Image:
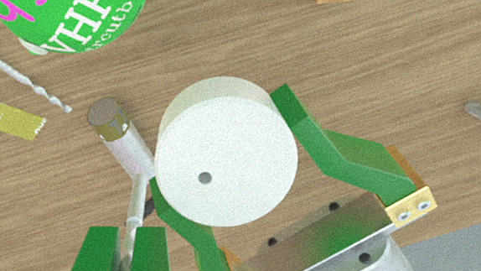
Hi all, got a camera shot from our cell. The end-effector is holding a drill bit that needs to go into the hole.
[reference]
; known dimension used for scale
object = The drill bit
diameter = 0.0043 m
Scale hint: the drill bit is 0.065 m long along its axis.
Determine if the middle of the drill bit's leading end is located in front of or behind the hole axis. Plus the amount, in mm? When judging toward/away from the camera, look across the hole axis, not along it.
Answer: 2.3 mm in front
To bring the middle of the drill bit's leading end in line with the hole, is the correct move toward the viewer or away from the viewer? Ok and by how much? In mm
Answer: 2.3 mm away
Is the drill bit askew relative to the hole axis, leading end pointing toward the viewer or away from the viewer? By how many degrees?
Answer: 2.0° away
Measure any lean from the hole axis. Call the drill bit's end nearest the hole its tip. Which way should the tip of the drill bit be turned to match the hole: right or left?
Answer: Right
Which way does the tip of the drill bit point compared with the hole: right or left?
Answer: Left
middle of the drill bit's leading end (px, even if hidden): (140, 178)
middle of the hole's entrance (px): (205, 178)
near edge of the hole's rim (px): (205, 172)
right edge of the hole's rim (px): (211, 179)
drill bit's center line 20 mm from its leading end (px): (136, 208)
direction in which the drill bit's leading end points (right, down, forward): [0.03, -0.48, 0.88]
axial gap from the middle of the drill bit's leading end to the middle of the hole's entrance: 7.8 mm
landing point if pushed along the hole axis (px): (142, 168)
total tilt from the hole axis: 2.7°
